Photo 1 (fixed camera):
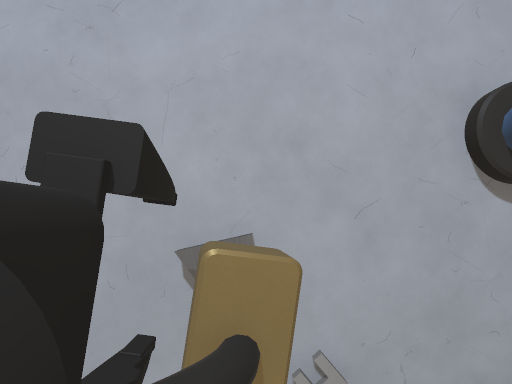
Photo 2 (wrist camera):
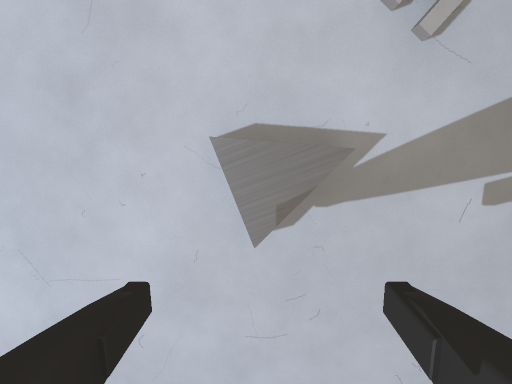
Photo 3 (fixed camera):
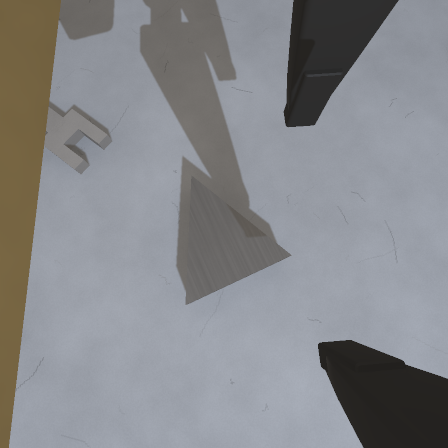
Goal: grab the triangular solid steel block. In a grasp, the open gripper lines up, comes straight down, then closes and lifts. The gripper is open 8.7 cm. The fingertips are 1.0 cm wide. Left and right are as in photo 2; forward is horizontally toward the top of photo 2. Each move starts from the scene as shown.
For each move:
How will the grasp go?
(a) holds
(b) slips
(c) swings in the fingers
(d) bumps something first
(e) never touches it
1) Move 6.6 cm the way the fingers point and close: b
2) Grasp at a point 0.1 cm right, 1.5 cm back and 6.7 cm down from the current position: e
